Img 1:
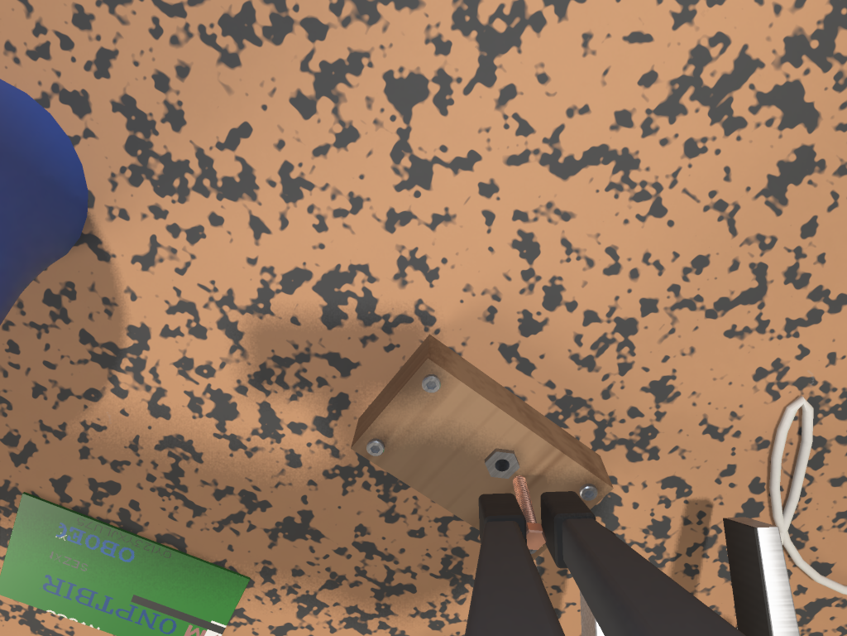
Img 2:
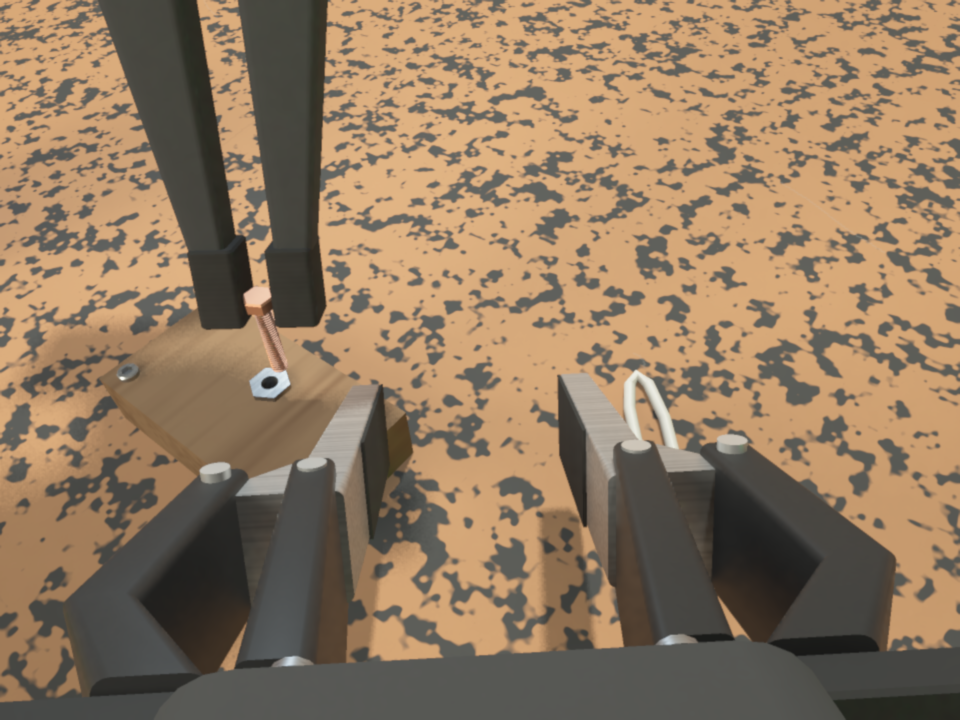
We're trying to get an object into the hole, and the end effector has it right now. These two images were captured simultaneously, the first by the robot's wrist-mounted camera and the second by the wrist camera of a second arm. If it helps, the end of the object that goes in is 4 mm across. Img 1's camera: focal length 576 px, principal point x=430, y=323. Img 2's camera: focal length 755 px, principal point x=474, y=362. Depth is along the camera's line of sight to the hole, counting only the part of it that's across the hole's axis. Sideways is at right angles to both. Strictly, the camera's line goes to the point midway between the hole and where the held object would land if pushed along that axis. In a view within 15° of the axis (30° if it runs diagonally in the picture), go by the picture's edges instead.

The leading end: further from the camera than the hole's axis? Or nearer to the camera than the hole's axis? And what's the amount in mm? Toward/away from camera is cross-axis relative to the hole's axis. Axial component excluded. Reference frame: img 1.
Further, 1.4 mm

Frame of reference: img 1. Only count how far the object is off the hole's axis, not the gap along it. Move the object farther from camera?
No

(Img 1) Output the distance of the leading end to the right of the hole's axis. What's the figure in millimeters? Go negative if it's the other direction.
4.2

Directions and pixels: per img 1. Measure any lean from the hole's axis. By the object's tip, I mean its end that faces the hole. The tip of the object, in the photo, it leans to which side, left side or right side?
left

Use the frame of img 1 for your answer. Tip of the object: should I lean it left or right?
Right.

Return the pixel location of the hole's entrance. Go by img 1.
x=502, y=465

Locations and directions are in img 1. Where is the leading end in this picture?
x=519, y=480

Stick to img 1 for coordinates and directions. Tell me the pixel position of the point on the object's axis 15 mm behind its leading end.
x=527, y=516

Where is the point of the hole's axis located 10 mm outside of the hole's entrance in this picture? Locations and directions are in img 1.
x=505, y=486

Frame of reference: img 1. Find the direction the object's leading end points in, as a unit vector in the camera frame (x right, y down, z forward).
[-0.01, -0.38, 0.92]

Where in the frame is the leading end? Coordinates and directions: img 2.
x=280, y=366

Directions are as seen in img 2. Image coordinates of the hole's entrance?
x=269, y=382

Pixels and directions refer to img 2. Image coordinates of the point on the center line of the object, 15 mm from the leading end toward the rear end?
x=266, y=323

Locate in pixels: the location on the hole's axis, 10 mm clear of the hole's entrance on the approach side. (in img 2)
x=259, y=355

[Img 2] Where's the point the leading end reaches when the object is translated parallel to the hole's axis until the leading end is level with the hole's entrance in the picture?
x=286, y=383

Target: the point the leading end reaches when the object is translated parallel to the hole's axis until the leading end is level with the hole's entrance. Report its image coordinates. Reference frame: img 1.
x=516, y=467

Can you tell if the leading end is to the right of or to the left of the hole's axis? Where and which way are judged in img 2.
Right
